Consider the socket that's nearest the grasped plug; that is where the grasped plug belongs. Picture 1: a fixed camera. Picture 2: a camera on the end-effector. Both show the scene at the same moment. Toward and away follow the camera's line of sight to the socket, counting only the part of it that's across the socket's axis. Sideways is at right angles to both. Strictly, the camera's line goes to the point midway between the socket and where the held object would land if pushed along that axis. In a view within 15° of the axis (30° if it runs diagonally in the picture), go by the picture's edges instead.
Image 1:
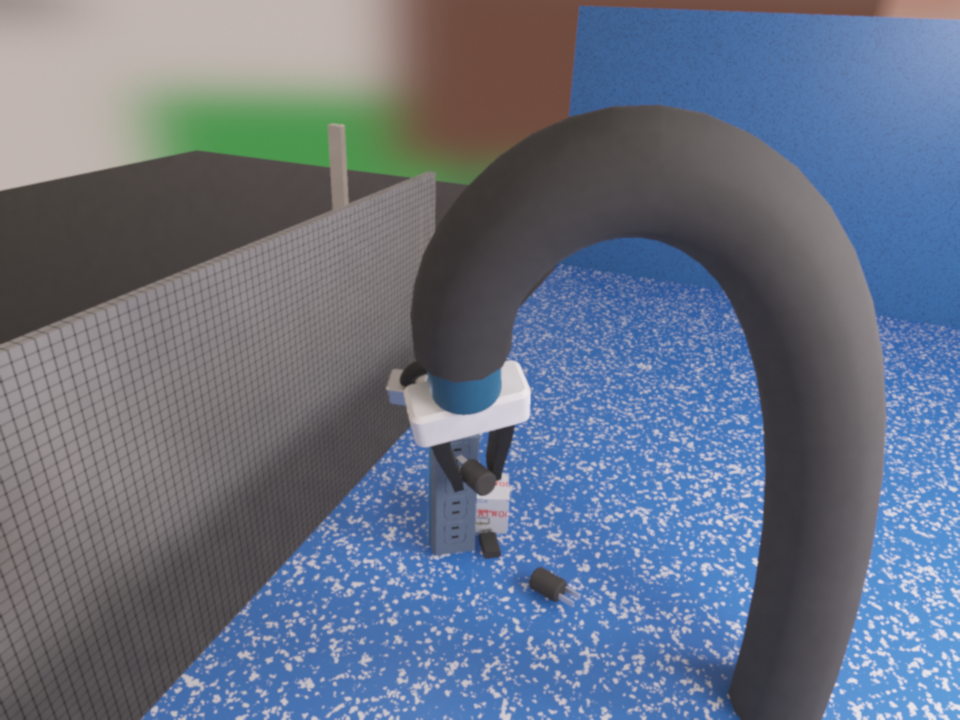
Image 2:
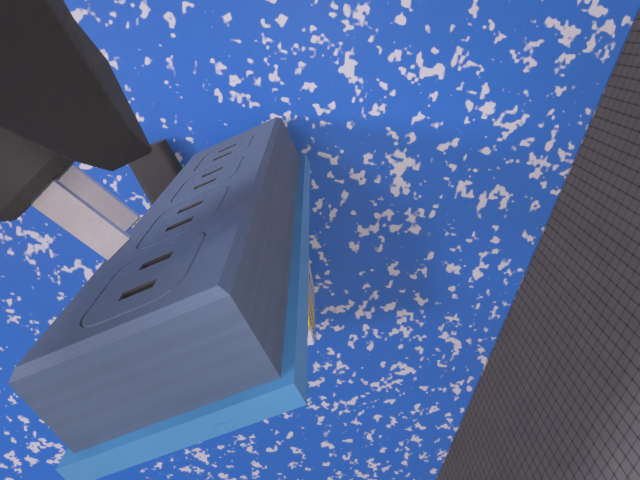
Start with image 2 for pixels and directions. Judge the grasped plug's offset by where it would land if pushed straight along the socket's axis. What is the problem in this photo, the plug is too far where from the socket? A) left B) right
B
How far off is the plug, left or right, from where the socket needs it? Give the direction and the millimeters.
0.7 mm right
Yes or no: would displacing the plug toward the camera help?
Yes
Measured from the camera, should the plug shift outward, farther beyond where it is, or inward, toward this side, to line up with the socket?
Inward
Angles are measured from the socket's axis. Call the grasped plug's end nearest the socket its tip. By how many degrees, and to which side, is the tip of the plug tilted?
18° to the right
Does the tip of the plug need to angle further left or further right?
Further left
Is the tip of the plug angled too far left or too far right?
Too far right
